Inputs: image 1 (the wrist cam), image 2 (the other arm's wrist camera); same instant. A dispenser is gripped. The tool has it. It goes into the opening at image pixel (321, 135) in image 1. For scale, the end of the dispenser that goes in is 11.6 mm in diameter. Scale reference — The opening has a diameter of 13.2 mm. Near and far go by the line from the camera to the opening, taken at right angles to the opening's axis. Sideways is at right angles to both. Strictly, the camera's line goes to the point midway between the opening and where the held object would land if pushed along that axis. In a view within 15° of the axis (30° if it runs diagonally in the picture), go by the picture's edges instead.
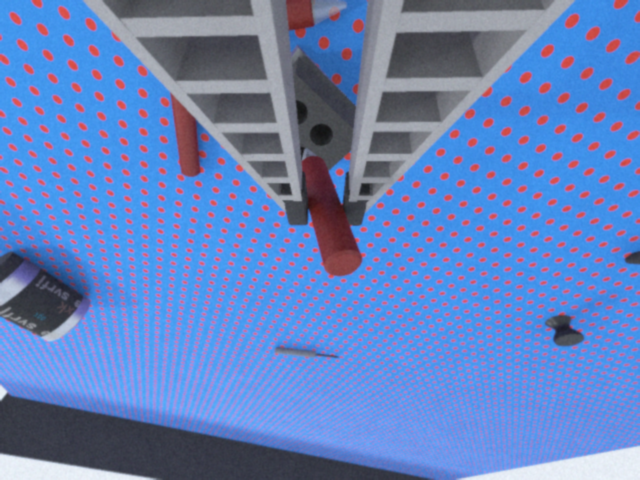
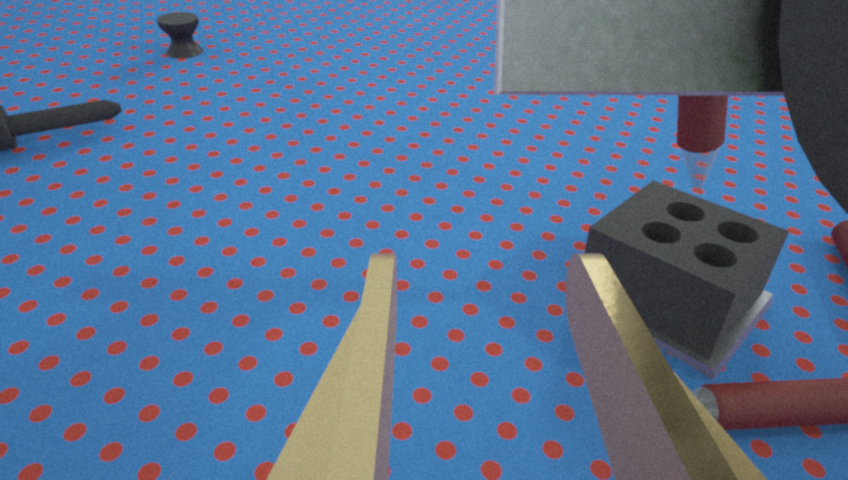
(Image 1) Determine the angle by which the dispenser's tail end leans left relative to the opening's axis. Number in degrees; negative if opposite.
-12
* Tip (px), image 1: (306, 150)
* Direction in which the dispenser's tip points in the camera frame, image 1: [-0.18, -0.70, 0.69]
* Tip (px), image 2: (697, 188)
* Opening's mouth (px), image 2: (661, 232)
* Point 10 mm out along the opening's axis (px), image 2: (668, 207)
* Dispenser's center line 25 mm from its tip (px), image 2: (701, 117)
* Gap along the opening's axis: 17.8 mm
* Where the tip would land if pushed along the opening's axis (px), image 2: (683, 233)
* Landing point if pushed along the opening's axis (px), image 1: (308, 134)
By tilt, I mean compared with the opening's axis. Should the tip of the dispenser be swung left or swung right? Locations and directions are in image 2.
It should be swung left.
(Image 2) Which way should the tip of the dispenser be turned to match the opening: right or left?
Left
